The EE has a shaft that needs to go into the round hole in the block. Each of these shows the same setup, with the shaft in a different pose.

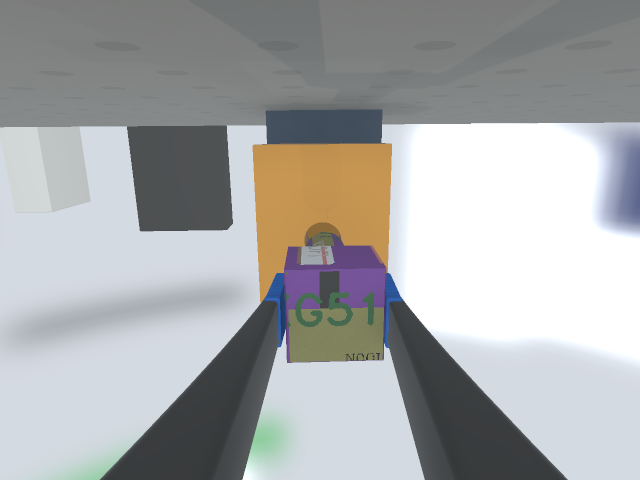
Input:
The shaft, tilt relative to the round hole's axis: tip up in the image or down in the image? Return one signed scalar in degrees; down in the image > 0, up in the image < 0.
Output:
0
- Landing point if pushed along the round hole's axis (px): (325, 238)
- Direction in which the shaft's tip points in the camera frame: [-0.04, -0.23, 0.97]

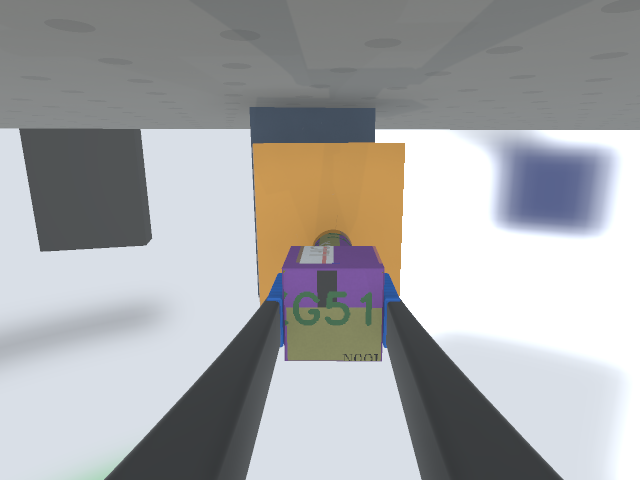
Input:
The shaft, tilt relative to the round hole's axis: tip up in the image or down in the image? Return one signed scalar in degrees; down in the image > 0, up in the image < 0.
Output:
0
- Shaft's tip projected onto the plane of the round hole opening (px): (331, 249)
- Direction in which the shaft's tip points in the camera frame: [0.03, -0.23, 0.97]

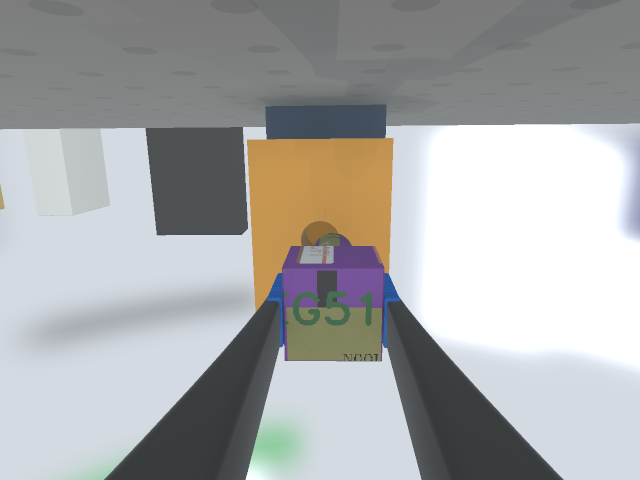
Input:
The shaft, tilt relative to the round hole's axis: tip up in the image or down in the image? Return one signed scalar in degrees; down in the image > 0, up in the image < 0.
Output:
0
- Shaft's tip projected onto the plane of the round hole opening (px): (334, 244)
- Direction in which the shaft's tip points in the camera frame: [0.03, -0.23, 0.97]

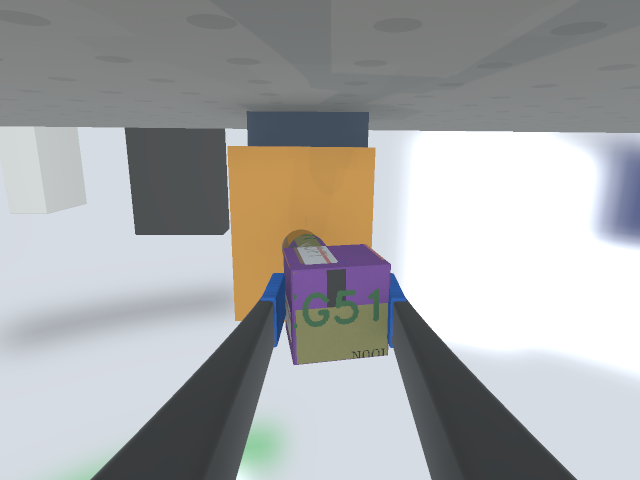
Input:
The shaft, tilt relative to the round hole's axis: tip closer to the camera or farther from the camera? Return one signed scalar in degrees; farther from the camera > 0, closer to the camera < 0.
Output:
+4
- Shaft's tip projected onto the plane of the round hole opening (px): (308, 246)
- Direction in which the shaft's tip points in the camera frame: [-0.18, -0.21, 0.96]

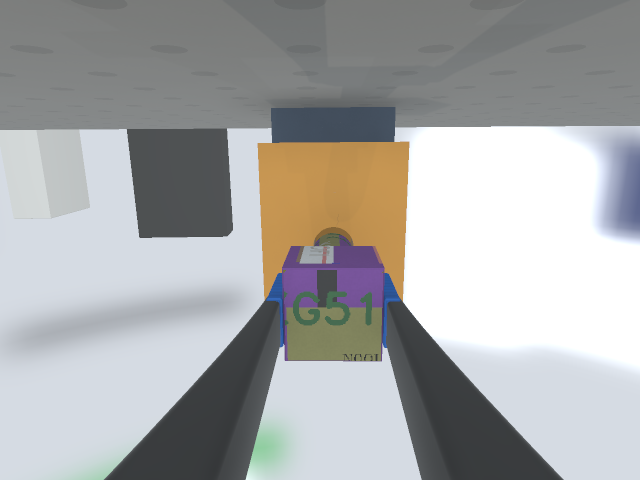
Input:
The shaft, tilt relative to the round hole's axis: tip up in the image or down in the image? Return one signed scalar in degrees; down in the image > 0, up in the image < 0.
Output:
0
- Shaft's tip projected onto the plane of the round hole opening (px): (332, 247)
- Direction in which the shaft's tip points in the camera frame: [0.03, -0.22, 0.97]

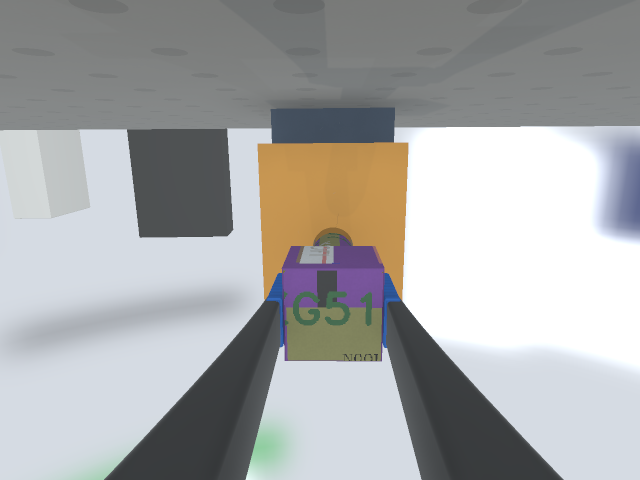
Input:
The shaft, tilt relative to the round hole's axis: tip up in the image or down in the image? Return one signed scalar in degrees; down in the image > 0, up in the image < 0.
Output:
0
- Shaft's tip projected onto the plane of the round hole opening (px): (333, 247)
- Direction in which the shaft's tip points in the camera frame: [0.03, -0.23, 0.97]

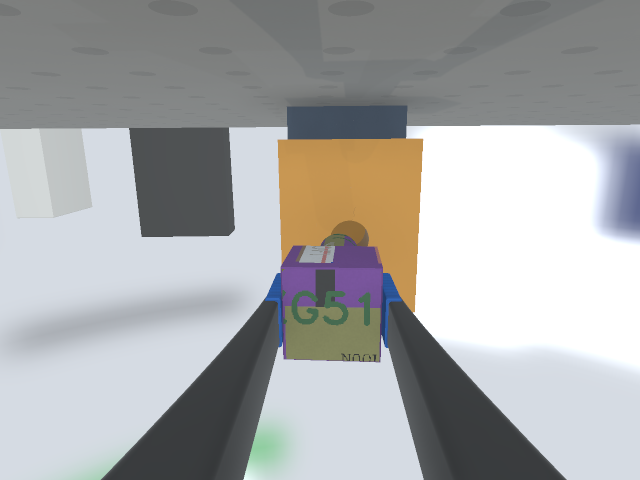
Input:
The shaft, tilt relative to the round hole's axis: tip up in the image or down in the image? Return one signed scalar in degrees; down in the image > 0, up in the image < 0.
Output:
0
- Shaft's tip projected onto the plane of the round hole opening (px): (338, 243)
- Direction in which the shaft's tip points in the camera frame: [0.07, -0.22, 0.97]

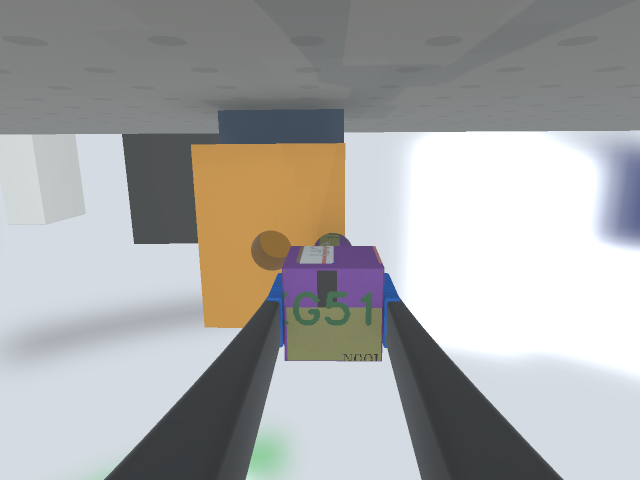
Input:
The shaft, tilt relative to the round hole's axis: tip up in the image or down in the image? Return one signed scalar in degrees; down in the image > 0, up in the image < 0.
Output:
-1
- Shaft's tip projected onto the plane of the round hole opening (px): (333, 250)
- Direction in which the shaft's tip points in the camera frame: [0.03, -0.23, 0.97]
